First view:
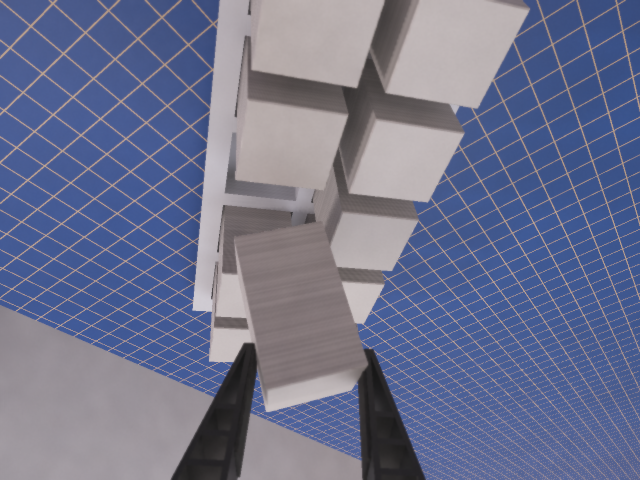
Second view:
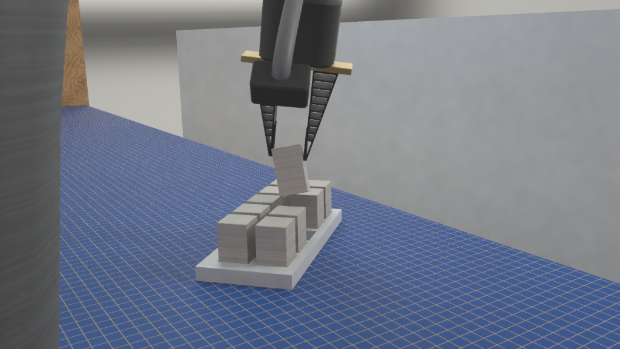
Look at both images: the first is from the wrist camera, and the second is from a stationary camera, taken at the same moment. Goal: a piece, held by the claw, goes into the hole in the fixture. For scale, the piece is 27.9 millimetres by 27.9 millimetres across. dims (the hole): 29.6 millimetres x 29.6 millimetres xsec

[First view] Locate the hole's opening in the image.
(266, 169)
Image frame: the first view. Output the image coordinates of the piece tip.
(277, 250)
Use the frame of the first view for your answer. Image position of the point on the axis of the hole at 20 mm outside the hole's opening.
(268, 203)
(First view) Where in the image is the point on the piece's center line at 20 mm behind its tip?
(291, 304)
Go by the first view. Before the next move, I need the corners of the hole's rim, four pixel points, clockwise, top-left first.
(232, 132), (311, 143), (295, 201), (224, 193)
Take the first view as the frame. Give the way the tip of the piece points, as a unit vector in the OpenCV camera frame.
[-0.26, -0.84, 0.47]
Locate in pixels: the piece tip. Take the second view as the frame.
(295, 194)
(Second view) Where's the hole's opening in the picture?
(298, 234)
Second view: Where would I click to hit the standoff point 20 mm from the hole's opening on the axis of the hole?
(298, 215)
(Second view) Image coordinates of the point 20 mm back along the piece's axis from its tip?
(292, 174)
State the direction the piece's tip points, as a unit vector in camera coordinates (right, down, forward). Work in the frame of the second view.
[0.18, 0.98, -0.02]
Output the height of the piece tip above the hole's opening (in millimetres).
42.2
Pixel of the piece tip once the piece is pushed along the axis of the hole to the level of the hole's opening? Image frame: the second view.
(296, 234)
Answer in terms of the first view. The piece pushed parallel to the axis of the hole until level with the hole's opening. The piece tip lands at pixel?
(272, 170)
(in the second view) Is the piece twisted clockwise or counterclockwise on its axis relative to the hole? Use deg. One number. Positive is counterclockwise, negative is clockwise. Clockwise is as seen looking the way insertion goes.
10
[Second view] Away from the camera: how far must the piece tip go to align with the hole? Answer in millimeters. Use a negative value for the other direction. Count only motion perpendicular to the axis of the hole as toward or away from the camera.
-1.1
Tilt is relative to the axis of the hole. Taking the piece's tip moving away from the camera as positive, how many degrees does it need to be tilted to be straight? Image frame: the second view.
14°
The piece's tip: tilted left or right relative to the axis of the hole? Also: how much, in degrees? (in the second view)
9 degrees right
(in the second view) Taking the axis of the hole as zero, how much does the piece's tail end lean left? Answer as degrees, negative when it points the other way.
9
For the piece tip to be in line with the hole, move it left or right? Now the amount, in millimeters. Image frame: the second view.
2.3 mm right
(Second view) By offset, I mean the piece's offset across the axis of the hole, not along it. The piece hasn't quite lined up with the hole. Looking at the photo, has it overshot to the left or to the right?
It has overshot to the left.
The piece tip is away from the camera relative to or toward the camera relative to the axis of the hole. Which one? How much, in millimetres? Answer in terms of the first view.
0.9 mm away
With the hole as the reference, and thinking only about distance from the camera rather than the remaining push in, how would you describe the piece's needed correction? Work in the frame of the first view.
Closer to the camera
